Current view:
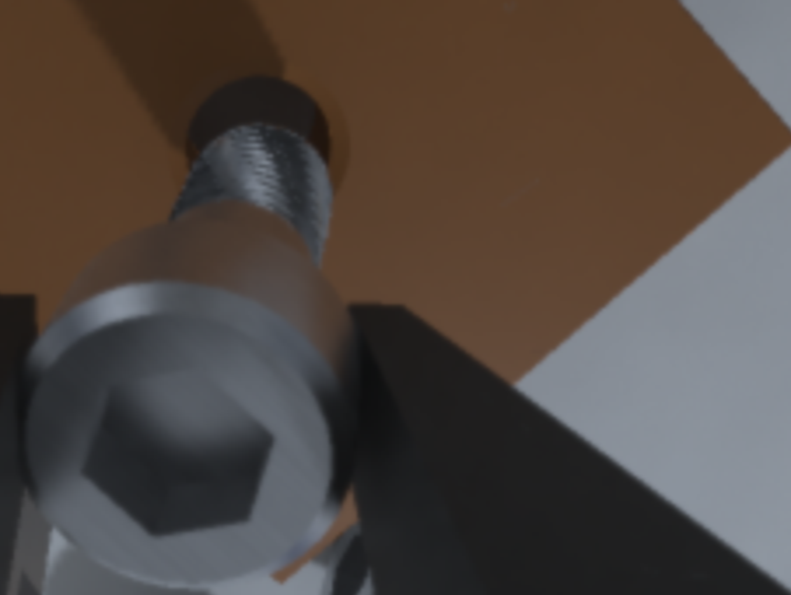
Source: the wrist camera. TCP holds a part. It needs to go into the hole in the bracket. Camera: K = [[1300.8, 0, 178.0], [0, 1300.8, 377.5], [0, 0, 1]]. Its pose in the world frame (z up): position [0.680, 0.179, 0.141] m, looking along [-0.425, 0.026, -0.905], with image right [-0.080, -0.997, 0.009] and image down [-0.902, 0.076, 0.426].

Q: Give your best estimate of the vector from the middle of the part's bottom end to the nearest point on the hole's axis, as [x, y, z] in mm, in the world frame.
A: [2.4, -0.4, 0.0]
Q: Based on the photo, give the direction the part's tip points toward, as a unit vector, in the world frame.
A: [0.01, -0.17, -0.99]
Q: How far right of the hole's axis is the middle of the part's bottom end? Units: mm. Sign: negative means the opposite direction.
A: -0.8
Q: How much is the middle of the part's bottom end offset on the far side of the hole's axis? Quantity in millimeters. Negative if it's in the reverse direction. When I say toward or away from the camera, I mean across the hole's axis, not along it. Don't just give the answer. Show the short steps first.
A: Tip at (260, 191), hole at (258, 151)
Gap along the axis ≈ 7.6 mm
Pushed straight in, it lands at (256, 171)
Its miss has a component of 19.3 px away from the camera
Scale that way ≈ 8.45 px/mm
Offset = 19.3 / 8.45 = 2.3 mm
Answer: 2.3
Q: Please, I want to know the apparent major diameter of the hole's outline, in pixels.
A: 148 px
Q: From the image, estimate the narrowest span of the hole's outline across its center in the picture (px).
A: 142 px
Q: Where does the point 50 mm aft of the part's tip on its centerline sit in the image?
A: (195, 396)
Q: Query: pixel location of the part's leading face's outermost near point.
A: (246, 128)
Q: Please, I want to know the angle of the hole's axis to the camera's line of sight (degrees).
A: 16°
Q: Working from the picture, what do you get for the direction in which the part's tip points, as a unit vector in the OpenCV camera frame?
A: [0.16, -0.44, 0.89]
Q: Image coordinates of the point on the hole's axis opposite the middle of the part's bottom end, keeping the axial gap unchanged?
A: (263, 170)
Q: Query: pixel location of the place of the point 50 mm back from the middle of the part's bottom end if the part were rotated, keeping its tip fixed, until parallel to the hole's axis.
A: (305, 387)
